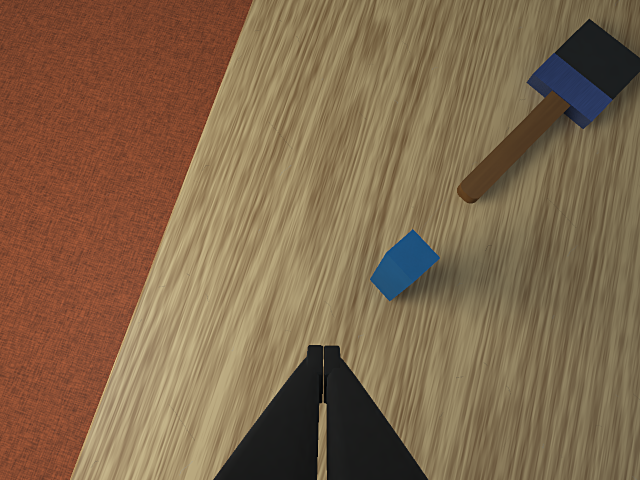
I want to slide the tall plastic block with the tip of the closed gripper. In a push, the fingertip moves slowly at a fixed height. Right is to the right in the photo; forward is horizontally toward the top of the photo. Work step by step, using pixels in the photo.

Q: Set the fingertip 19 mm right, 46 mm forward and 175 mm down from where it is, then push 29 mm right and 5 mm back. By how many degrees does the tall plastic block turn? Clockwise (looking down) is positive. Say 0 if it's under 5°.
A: Center of mass: [399, 270]
Path: [350, 289] to [391, 296]
Looking along the push, its line passes 13 mm right of the center of mass.
Pushing on the right turns it counterclockwise.
Answer: -28
